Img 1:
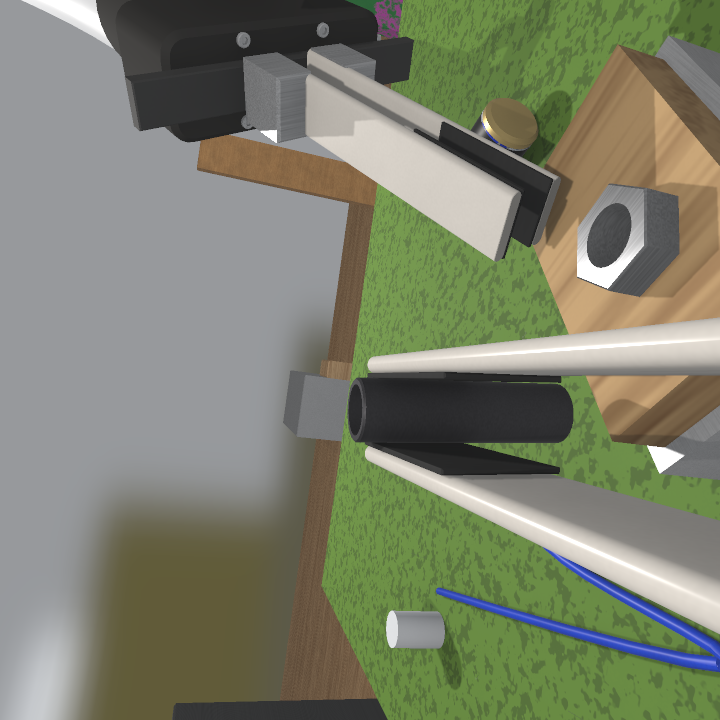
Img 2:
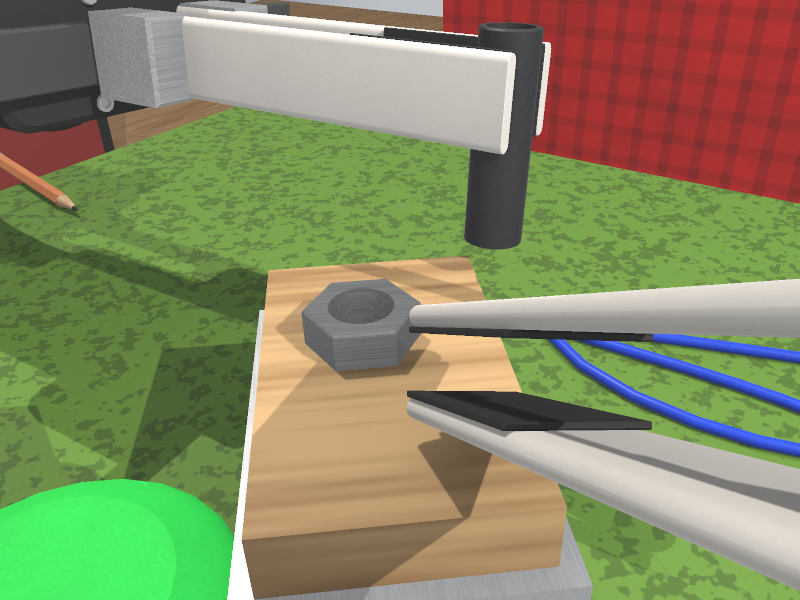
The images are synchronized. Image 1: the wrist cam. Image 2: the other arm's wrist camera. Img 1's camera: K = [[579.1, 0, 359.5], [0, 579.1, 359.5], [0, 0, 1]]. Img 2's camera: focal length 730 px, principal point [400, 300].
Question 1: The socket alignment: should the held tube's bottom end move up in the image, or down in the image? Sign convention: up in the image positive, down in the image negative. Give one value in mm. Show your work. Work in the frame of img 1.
Tip at [555, 413], socket at [607, 235]
Gap along the axis ≈ 0.8 mm
Pushed straight in, it lands at [558, 413]
Its miss has a component of 183.8 px down in the image
Scale that way ≈ 4.42 px/mm
Offset = 183.8 / 4.42 = 41.6 mm
Answer: 41.6
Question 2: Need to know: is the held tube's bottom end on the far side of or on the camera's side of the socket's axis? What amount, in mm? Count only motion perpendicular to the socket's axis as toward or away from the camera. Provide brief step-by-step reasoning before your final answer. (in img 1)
Img 1: tip at [555, 413], socket at [607, 235]
Img 2: tip at [492, 238], socket at [361, 305]
Let g be the gap along the axis, d the offset away from img 1's camera, and s the offset downward in img 1
s ≈ 41.6 mm
In img 1 it looks -1.6 mm out along the axis: 0.81 g + 0.57 d - 0.11 s = -1.6
In img 2 it looks 14.2 mm out along the axis: 0.85 g - 0.39 d + 0.36 s = 14.2
Solving: g = 0.9 mm, d = 3.9 mm
Answer: far side, 3.9 mm
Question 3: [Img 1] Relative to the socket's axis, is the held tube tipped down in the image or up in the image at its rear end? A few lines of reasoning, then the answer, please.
Tip at [555, 413]
30 mm back along its center line: [437, 411]
If it were straight, that would be at [438, 398]
The difference has a component of 12.5 px down in the image
At about 4.46 px/mm, that's 12.5 / 4.46 = 2.8 mm
Its rear end leans asin(2.8 / 30) = 5° that way, so its tip points up in the image
Answer: down
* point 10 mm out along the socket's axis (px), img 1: [569, 226]
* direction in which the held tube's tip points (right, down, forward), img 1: [0.96, 0.04, 0.27]
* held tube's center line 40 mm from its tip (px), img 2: [507, 68]
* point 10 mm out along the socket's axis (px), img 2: [358, 264]
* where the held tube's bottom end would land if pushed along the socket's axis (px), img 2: [492, 241]
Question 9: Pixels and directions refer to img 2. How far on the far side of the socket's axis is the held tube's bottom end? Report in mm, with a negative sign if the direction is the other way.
29.2
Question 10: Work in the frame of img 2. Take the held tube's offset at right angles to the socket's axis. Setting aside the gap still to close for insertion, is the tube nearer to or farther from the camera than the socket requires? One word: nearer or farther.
farther
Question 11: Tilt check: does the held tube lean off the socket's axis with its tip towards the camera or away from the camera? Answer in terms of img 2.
towards
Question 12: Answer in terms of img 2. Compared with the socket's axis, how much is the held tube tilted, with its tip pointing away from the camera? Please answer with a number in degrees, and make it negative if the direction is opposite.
-5
